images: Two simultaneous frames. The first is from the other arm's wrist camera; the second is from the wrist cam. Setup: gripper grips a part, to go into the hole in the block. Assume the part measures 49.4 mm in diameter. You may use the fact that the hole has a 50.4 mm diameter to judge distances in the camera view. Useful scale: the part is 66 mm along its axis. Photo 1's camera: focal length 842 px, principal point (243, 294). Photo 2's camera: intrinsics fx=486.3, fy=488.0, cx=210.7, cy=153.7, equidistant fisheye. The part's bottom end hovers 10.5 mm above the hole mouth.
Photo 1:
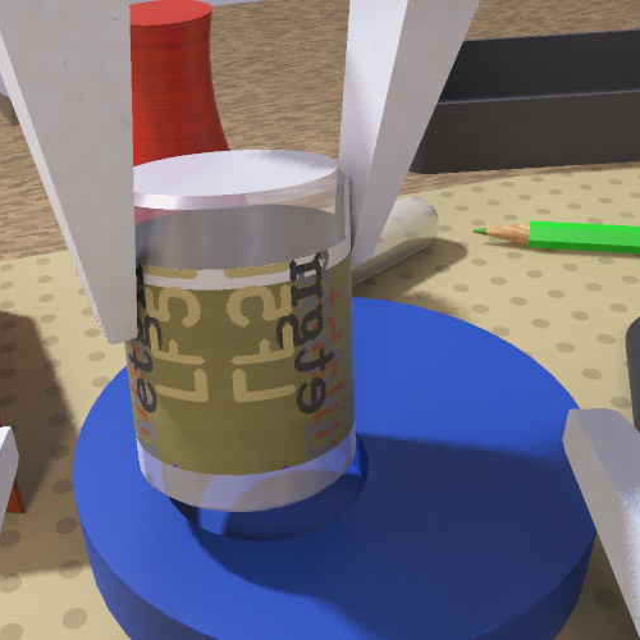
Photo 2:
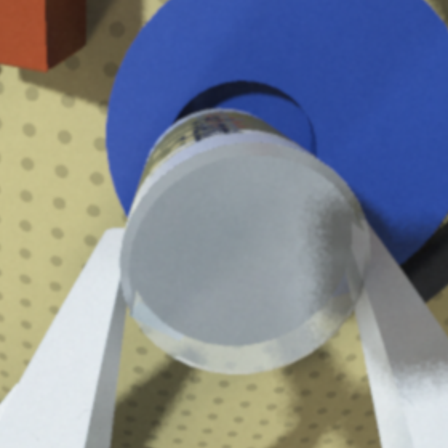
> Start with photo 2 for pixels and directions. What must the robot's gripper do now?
Swing the part's back end 5.4 degrees to the left and 11.0 degrees further from the camera, pivoting on its leading end. Move the part 7.4 mm to the right and 6.0 mm nearer to the camera. Then push it straight in.
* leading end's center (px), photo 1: (247, 454)
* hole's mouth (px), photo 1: (264, 461)
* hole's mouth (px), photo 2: (242, 154)
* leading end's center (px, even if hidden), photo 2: (220, 186)
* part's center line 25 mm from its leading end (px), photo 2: (228, 209)
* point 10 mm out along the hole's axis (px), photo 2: (243, 167)
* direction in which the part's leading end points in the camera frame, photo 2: [-0.07, -0.19, 0.98]
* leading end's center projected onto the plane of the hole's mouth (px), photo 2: (220, 172)
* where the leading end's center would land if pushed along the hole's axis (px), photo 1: (250, 487)
